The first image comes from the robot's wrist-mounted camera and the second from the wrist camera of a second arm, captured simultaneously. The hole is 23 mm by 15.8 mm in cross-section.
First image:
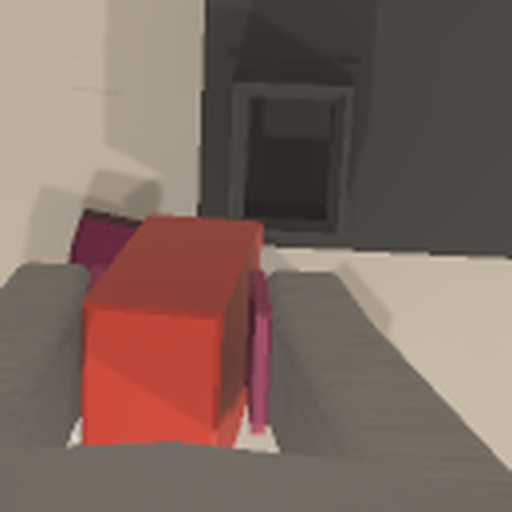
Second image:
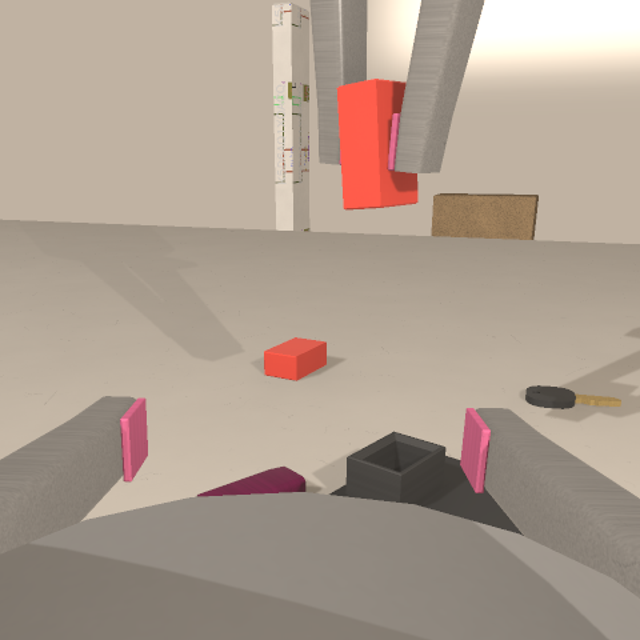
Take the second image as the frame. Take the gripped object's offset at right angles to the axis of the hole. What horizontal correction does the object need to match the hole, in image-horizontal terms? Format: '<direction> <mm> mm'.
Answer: right 8.6 mm
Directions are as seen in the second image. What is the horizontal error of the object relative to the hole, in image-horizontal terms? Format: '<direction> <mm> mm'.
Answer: left 8.6 mm
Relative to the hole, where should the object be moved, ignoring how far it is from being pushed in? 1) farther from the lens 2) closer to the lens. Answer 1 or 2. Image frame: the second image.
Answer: 2
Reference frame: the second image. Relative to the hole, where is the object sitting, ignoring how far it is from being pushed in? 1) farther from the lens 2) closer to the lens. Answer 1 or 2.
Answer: 1
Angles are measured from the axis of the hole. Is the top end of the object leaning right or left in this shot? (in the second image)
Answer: Left.
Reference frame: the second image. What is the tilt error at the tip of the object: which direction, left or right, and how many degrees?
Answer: Right, 4°
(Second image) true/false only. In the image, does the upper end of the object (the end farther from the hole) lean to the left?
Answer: true
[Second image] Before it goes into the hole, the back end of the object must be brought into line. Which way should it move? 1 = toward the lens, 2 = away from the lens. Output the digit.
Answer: 1
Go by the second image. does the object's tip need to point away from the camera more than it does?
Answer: yes
